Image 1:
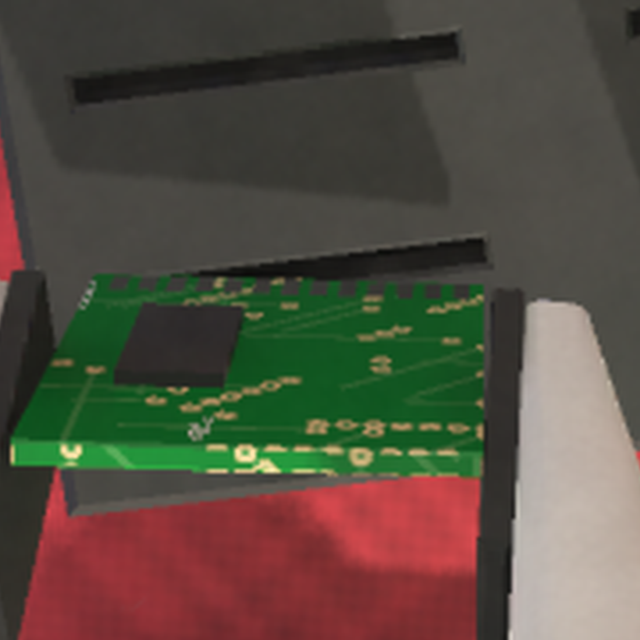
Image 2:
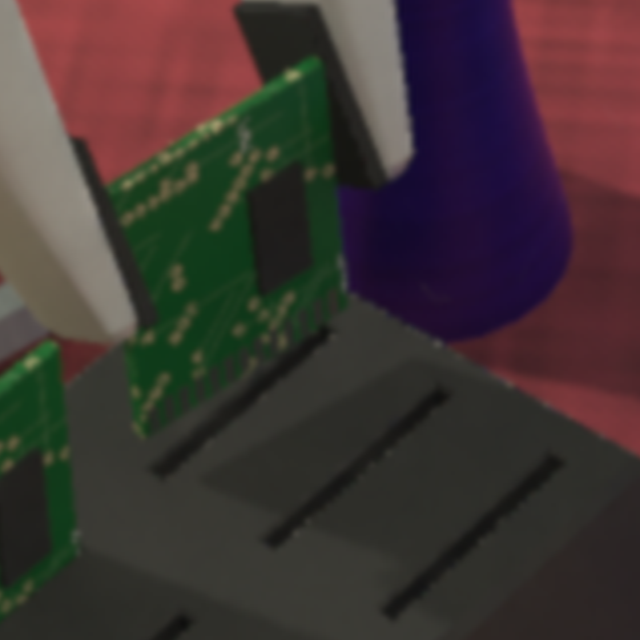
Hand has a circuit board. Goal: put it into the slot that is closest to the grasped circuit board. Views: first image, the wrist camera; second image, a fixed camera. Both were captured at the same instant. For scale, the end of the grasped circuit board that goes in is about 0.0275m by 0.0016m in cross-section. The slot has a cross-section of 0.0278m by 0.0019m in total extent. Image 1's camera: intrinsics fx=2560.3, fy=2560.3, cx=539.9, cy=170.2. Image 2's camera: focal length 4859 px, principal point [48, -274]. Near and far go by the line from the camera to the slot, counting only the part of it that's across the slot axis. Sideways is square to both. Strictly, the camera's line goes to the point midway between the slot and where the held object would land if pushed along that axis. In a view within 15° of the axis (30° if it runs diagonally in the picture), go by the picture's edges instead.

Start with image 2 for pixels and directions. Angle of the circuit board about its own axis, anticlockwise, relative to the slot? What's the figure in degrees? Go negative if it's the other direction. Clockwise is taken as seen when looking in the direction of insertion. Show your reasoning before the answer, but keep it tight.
Across its leading end, its midline runs from [140, 437] to [343, 304]
Matched to the slot, that would run from [155, 447] to [328, 295]
So it's rolled about 9° clockwise
Answer: -9
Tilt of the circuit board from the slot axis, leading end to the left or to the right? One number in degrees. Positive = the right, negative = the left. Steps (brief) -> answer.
Leading end at [243, 370]
30 mm back along its center line: [217, 156]
If it were straight, that would be at [229, 154]
The difference has a component of 12.5 px to the left
At about 10.01 px/mm, that's 12.5 / 10.01 = 1.2 mm
Its tail end leans asin(1.2 / 30) = 2° that way, so its leading end points to the right
Answer: 2
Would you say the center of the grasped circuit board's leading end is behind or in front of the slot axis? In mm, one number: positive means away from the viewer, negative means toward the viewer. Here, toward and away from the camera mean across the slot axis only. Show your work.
Image 2: leading end at [243, 370], slot at [244, 398]
Image 1: leading end at [289, 289], slot at [295, 273]
Let g be the gap along the axis, d the offset away from image 2's camera, and s the offset to the right in image 2
s ≈ 0.0 mm
In image 2 it looks 2.9 mm out along the axis: 0.71 g + 0.7 d = 2.9
In image 1 it looks 1.2 mm out along the axis: 0.28 g + 0.92 d - 0.29 s = 1.2
Solving: g = 4.0 mm, d = 0.1 mm
Answer: 0.1
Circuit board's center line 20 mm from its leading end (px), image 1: [267, 380]
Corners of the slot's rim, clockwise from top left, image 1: [105, 283], [483, 238], [487, 263], [109, 309]
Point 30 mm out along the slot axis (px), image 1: [245, 401]
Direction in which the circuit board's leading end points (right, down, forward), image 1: [-0.02, -0.24, 0.97]
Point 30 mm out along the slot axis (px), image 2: [231, 184]
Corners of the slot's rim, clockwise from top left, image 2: [149, 469], [323, 321], [337, 329], [163, 478]
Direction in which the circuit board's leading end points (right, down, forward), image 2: [0.11, 0.79, 0.60]
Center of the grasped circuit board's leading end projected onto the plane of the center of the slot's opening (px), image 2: [245, 398]
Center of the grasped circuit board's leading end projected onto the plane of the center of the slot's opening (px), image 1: [295, 274]
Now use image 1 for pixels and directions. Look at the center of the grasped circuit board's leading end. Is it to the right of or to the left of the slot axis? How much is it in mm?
0.0 mm
